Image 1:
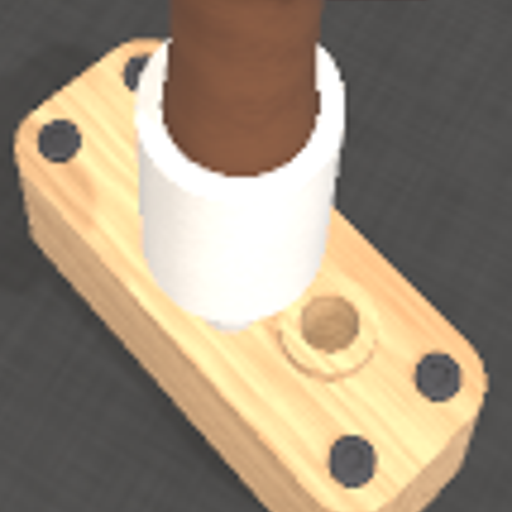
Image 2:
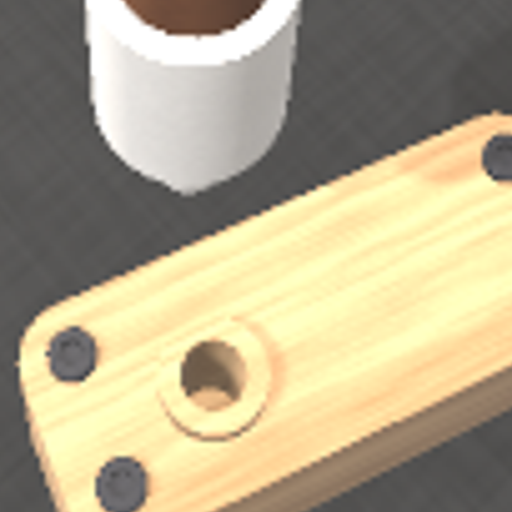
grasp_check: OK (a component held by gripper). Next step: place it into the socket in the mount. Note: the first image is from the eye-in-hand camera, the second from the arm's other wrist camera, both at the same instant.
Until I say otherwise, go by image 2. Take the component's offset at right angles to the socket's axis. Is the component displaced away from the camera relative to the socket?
Yes
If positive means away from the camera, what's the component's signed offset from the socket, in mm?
+12.5 mm
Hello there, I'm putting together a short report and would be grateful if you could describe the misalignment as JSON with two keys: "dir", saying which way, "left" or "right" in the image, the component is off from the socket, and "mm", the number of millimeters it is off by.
{"dir": "left", "mm": 3.8}
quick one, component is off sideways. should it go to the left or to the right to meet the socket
to the right
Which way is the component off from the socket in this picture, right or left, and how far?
Left, 3.8 mm
